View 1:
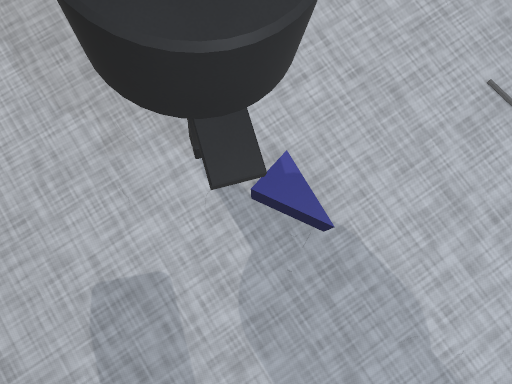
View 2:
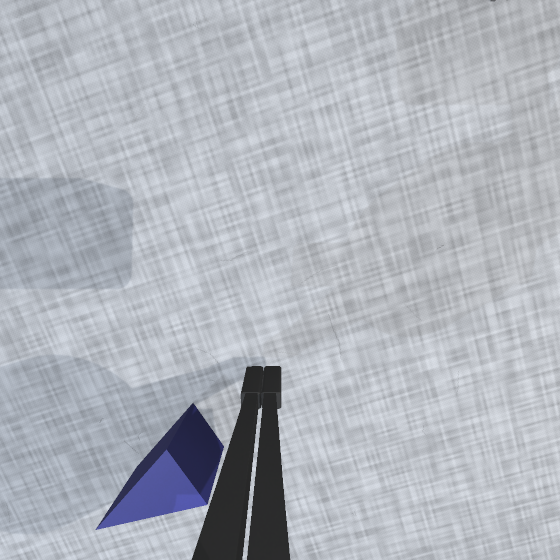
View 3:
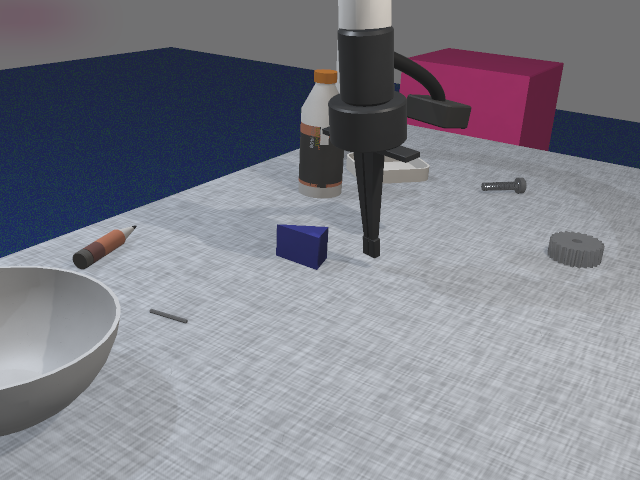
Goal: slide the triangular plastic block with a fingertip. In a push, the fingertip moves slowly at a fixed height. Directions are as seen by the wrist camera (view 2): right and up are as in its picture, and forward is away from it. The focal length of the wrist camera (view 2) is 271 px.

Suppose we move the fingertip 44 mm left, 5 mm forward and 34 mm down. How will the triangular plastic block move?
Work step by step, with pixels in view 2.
The push goes from [263, 373] to [181, 433].
In view 2, it goes mostly left.
The center of mass is at [171, 463]. Projected to the push's height, it's at [174, 457].
The push's line passes above the center of mass.
Pushing left, above the center of mass, turns it counterclockwise.
Answer: It slides, and turns counterclockwise by about 25° (seen from above).

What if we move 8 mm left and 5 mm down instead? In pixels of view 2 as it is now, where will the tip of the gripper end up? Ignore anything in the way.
[247, 383]
